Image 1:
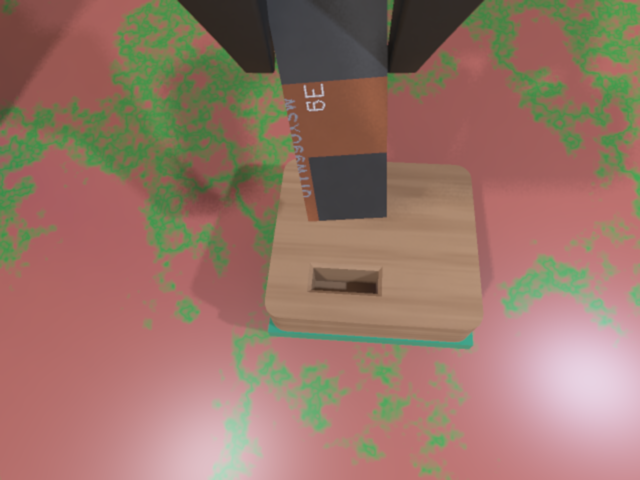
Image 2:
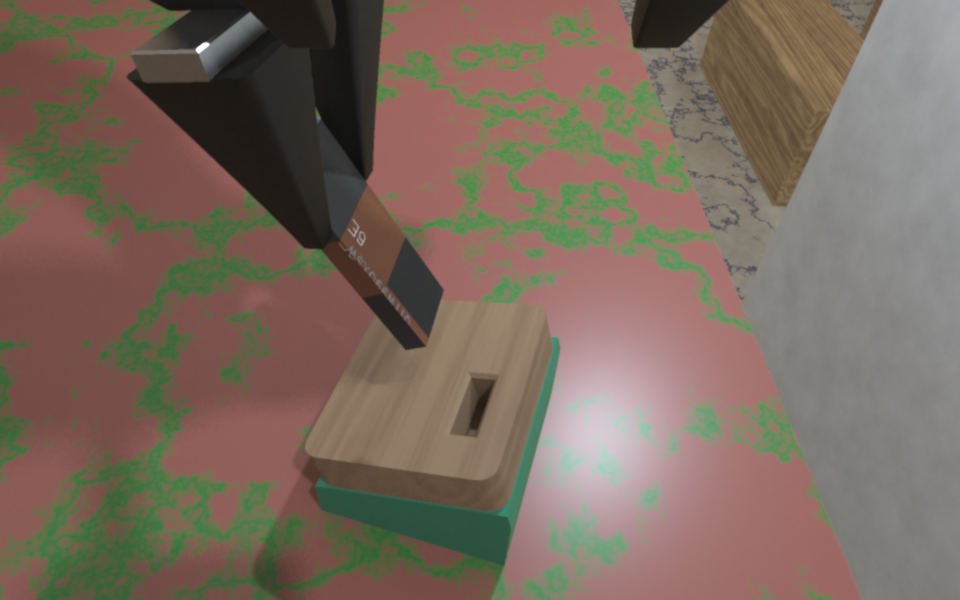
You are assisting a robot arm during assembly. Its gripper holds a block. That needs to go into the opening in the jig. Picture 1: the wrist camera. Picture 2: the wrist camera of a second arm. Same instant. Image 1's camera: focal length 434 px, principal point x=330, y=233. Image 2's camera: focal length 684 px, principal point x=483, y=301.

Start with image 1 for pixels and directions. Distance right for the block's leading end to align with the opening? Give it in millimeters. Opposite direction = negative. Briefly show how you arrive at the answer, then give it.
Tip at x=347, y=211, opening at x=345, y=279
Gap along the axis ≈ 42.3 mm
Pushed straight in, it lands at x=346, y=264
Its miss has a component of 1.3 px right
Scale that way ≈ 2.48 px/mm
Offset = 1.3 / 2.48 = 0.5 mm
So: -0.5
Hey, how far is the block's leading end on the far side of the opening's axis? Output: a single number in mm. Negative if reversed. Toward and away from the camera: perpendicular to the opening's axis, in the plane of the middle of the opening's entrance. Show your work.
Image 1: tip at x=347, y=211, opening at x=345, y=279
Image 2: tip at x=426, y=320, opening at x=472, y=403
Let g be the gap along the axis, d the offset away from image 1's camera, and s the offset to the right in image 1
s ≈ 0.5 mm
In image 1 it looks 21.5 mm out along the axis: 0.36 g + 0.93 d = 21.5
In image 2 it looks 30.7 mm out along the axis: 0.66 g + 0.37 d + 0.66 s = 30.7
Solving: g = 42.2 mm, d = 6.8 mm
So: 6.8
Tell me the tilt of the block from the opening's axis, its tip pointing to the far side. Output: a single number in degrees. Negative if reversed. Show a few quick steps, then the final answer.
If it were straight, the block would be seen about 30° from end-on
It's seen about 44° from end-on
Its rear end leans 44 - 30 = 14° to the far side, so its tip points to the near side
So: -14
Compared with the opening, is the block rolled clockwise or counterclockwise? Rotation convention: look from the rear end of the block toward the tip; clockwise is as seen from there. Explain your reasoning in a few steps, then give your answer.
Across its tip, its midline runs from x=310, y=213 to x=384, y=209
Matched to the opening, that would run from x=311, y=211 to x=384, y=211
So it's rolled about 4° counterclockwise
So: counterclockwise
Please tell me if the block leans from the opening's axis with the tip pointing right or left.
right
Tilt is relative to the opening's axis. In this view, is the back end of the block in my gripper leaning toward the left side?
Yes
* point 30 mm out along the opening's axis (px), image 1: x=345, y=246
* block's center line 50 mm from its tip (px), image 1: x=333, y=63
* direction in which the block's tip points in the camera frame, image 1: [0.10, 0.66, 0.75]
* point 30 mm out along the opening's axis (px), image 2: x=453, y=347
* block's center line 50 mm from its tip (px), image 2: x=339, y=208
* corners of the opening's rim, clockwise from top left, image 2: x=470, y=375, x=494, y=377, x=474, y=434, x=448, y=431
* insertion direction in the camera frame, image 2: [0.20, 0.73, 0.66]
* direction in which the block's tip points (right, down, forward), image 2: [0.44, 0.65, 0.61]
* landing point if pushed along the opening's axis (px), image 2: x=455, y=401
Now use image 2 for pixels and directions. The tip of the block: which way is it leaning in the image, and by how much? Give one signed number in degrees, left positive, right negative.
-14°
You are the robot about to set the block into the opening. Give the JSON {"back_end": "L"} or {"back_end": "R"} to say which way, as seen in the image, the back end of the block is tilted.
{"back_end": "L"}
